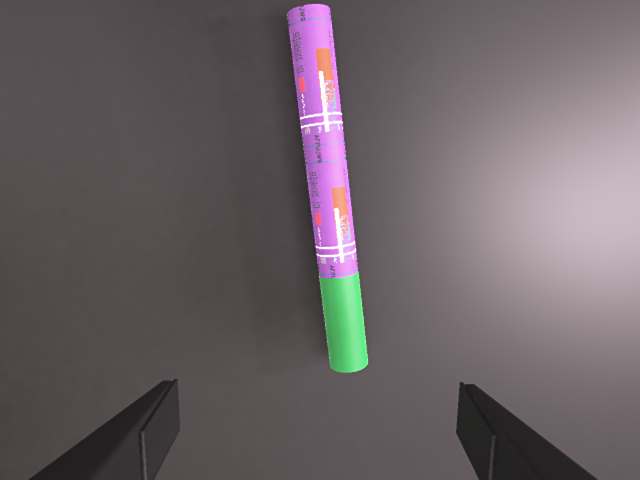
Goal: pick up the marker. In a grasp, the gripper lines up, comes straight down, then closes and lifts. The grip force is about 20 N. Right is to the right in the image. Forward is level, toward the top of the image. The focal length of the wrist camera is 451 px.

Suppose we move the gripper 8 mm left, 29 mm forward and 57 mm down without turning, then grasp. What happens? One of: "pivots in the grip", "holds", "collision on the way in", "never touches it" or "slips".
holds

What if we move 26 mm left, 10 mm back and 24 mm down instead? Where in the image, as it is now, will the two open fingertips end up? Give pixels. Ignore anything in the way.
(128, 394) and (362, 396)

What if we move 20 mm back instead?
(182, 463) and (454, 466)

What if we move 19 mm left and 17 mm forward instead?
(111, 350) and (396, 353)
